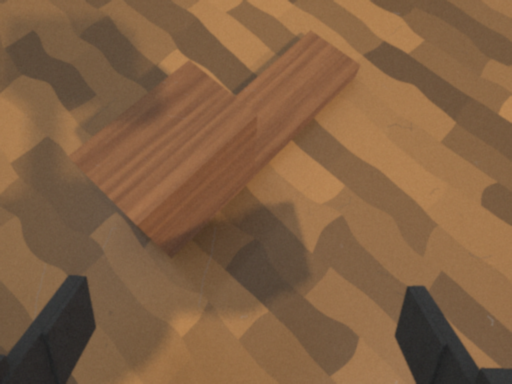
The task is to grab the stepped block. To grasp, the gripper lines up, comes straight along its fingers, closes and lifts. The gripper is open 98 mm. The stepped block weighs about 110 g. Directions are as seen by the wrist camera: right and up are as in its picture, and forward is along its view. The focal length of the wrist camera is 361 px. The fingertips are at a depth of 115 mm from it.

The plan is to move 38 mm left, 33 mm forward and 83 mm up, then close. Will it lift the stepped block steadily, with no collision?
No

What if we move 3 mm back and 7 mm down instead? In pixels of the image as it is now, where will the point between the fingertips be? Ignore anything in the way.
[246, 333]

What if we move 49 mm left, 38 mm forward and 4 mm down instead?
[133, 287]

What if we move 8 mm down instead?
[247, 332]
